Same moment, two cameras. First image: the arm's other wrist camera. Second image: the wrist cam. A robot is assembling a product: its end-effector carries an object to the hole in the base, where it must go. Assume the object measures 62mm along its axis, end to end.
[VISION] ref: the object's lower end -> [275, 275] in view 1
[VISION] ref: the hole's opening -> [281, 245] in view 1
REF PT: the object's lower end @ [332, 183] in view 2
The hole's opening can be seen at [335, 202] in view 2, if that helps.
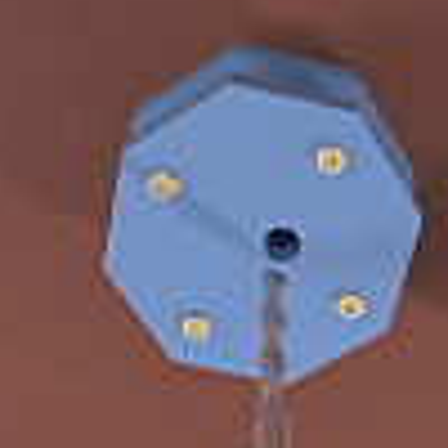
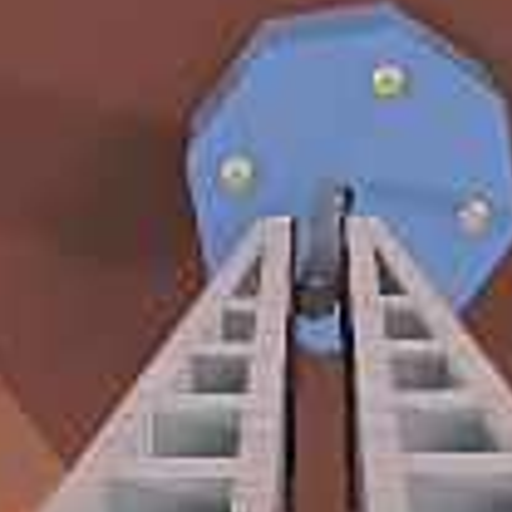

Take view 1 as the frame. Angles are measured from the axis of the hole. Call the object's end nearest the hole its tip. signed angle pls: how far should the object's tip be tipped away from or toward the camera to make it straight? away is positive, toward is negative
+8°
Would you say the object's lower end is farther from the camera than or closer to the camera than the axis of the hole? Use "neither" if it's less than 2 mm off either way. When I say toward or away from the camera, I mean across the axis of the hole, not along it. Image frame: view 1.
farther
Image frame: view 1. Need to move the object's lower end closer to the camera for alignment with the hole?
yes
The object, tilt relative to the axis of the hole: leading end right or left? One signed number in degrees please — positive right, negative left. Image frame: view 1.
-1
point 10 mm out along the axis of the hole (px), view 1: [280, 272]
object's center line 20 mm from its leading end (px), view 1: [273, 350]
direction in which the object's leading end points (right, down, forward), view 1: [0.01, -0.70, 0.71]
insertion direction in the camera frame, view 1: [0.02, -0.60, 0.80]
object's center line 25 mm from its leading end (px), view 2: [327, 221]
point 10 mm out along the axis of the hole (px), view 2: [337, 225]
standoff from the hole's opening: 2.8 mm
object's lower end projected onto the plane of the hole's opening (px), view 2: [331, 177]
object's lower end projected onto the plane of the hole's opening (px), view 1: [275, 267]
